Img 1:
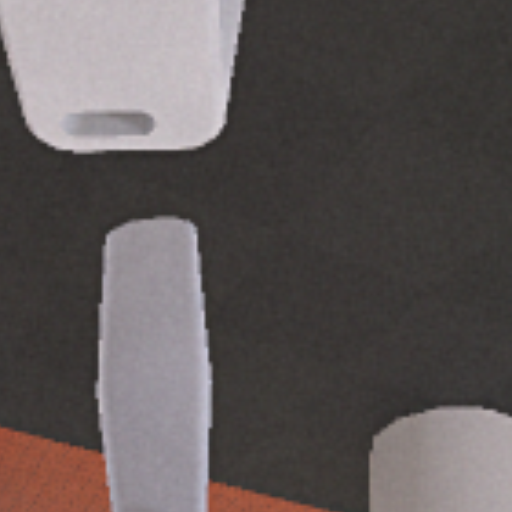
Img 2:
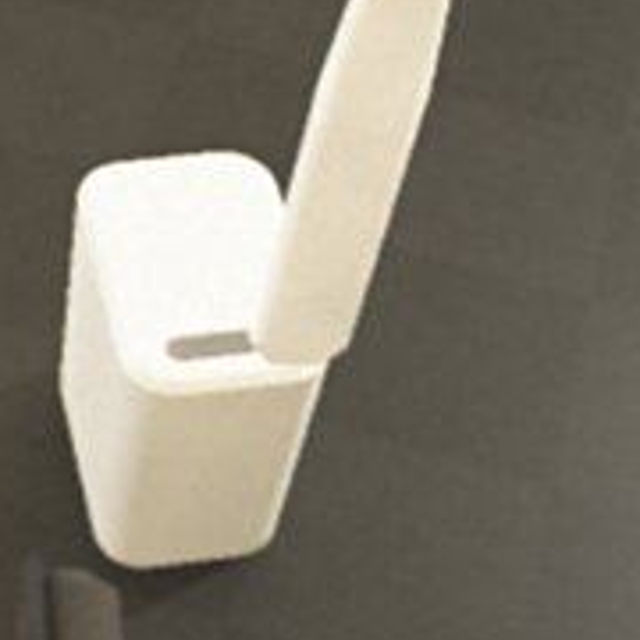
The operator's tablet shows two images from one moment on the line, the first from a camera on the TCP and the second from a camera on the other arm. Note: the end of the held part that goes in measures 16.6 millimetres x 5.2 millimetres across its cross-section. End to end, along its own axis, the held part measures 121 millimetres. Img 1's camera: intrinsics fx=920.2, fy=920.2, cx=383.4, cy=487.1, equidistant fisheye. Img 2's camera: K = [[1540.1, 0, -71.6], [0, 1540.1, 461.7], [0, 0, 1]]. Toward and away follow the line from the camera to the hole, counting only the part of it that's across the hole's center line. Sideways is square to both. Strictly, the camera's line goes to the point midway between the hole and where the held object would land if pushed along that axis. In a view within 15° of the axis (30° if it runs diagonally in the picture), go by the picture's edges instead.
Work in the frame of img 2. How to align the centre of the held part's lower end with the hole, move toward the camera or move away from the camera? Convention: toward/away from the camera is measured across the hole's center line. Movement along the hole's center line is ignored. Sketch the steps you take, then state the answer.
Img 2: leading end at (292, 361), hole at (212, 345)
Img 1: leading end at (150, 226), hole at (107, 124)
Let g be the gap along the axis, d the offset away from img 2's camera, and s the offset to the right in img 2
s ≈ 13.5 mm
In img 2 it looks 0.0 mm out along the axis: 0.64 g + 0.77 d - 0.03 s = 0.0
In img 1 it looks 16.5 mm out along the axis: 0.69 g - 0.72 d + 0.07 s = 16.5
Solving: g = 12.4 mm, d = -9.8 mm
Final answer: Away
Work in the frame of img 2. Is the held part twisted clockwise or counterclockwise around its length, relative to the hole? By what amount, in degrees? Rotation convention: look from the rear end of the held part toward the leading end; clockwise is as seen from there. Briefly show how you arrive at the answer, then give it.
Across its leading end, its midline runs from (263, 361) to (320, 361)
Matched to the hole, that would run from (263, 360) to (320, 361)
So it's rolled about 1° counterclockwise
Final answer: Counterclockwise, 1 degree
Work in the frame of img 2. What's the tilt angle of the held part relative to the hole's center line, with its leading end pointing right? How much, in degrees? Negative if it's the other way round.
-1
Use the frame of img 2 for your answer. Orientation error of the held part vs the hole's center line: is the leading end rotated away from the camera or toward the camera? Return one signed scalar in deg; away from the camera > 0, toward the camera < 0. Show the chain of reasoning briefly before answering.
If it were straight, the held part would be seen about 40° from end-on
It's seen about 61° from end-on
Its rear end leans 61 - 40 = 21° away from the camera, so its leading end points toward the camera
Final answer: -21
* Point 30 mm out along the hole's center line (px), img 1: (76, 249)
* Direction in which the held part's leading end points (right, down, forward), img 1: [-0.21, -0.71, 0.67]
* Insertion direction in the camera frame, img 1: [-0.01, -0.90, 0.43]
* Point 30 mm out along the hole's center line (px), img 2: (238, 226)
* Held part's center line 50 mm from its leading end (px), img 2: (379, 68)
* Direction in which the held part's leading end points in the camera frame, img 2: [-0.12, 0.81, 0.58]
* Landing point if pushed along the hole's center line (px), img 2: (279, 406)
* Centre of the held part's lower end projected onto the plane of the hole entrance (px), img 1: (159, 179)
